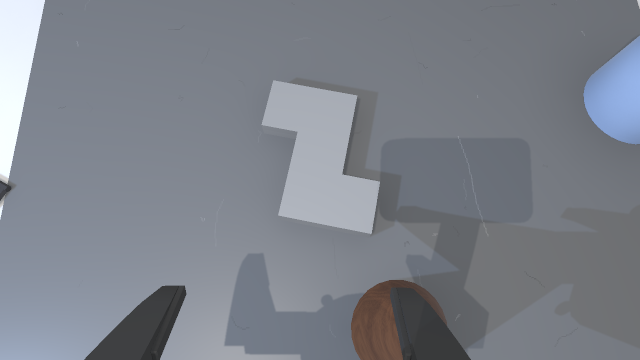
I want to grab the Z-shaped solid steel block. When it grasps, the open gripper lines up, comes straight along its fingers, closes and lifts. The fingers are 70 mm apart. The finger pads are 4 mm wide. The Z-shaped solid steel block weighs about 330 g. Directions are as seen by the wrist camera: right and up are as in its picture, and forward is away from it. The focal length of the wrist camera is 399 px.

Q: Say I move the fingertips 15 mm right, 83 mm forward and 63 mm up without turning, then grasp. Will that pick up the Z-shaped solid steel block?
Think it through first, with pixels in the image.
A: Open fingertips: (263, 134) and (390, 135)
Their height above the table: 18 mm
Way in: clear.
Between the pads: nothing. They close 6 mm short of it.
Answer: No.

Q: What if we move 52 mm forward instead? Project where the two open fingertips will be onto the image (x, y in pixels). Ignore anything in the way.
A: (223, 258) and (370, 260)

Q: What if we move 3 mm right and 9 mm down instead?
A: (194, 315) and (398, 317)

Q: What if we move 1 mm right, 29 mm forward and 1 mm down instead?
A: (212, 273) and (380, 275)

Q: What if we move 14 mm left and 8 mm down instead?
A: (145, 313) and (349, 315)

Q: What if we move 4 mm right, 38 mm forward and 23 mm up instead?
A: (224, 212) and (384, 214)

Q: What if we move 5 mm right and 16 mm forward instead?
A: (213, 277) and (395, 279)

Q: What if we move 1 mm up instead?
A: (186, 287) and (390, 289)
